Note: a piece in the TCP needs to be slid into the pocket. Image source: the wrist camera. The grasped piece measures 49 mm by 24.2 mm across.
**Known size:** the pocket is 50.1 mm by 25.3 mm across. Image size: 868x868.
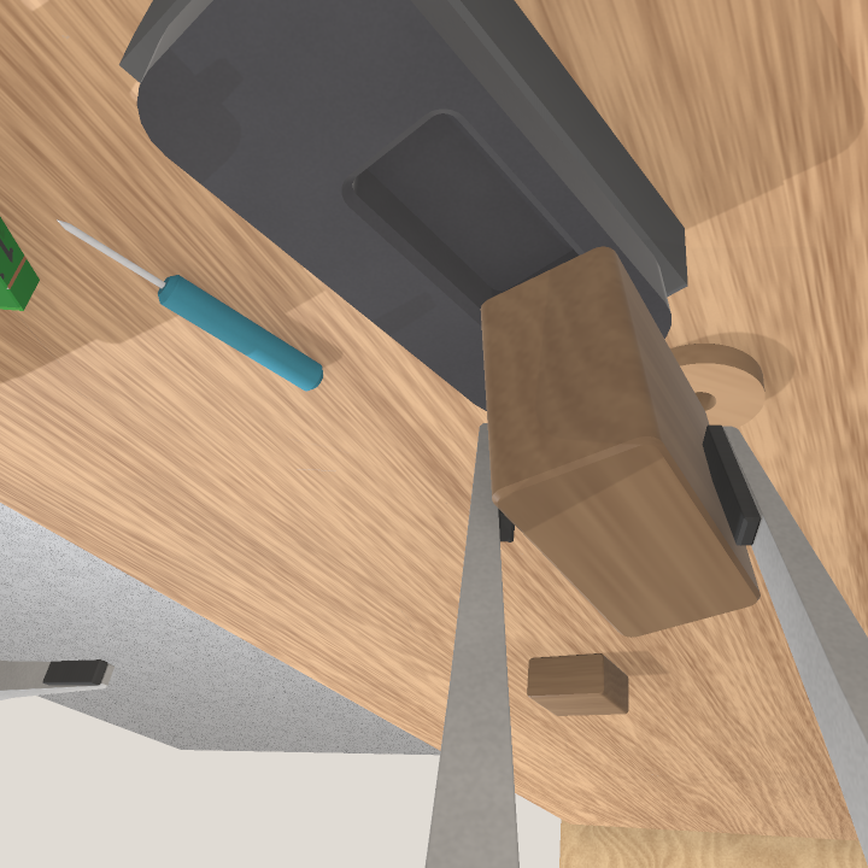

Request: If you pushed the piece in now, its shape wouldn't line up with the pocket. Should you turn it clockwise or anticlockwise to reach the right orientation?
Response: Turn it anticlockwise.
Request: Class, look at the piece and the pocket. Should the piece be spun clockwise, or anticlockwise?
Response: anticlockwise
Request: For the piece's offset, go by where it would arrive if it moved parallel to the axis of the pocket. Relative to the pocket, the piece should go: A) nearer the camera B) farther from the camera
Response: A
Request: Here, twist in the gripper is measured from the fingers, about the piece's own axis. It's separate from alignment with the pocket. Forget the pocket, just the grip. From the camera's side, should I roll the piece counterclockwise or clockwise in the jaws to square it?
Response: clockwise
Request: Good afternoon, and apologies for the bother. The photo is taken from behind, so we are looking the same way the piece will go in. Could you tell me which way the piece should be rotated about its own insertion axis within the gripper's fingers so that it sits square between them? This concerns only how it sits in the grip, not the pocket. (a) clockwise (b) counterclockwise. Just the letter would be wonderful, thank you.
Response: a
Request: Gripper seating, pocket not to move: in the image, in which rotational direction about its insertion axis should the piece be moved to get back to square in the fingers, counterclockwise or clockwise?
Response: Clockwise
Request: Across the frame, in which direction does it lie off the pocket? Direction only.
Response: right
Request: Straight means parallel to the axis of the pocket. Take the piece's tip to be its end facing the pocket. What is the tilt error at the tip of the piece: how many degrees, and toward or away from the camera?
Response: 3° away from the camera
